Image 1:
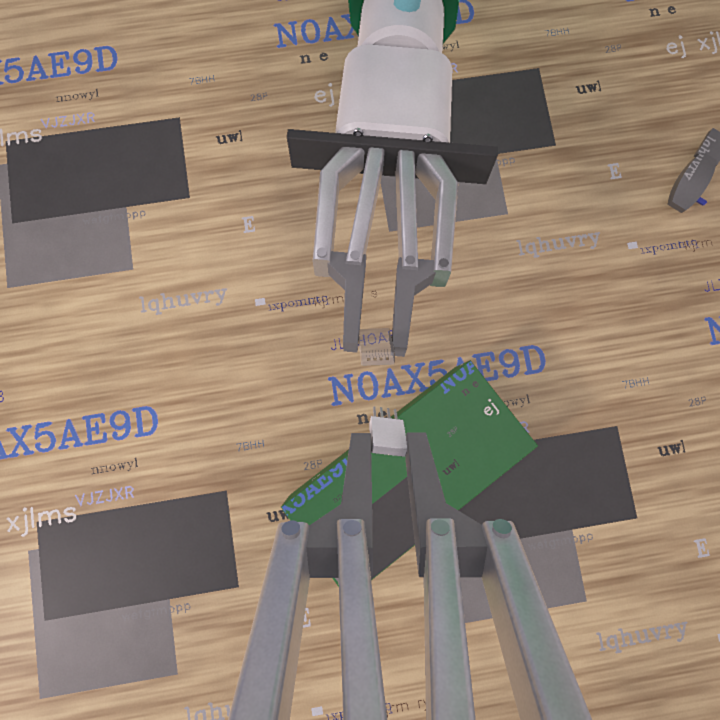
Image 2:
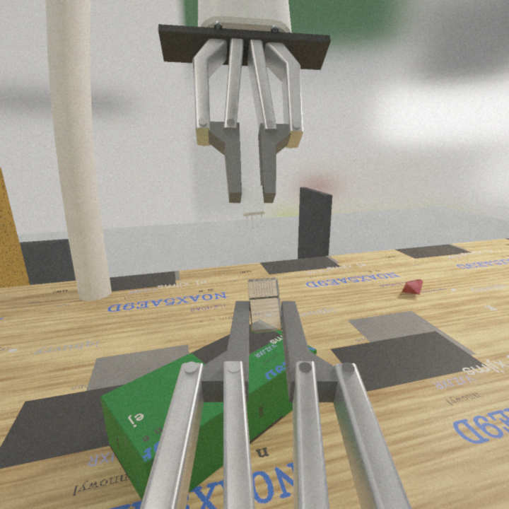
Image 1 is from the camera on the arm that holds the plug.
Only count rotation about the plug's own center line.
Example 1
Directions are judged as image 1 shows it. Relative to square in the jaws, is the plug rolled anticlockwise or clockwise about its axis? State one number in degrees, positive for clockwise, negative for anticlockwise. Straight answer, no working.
11

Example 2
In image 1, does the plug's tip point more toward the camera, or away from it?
Away
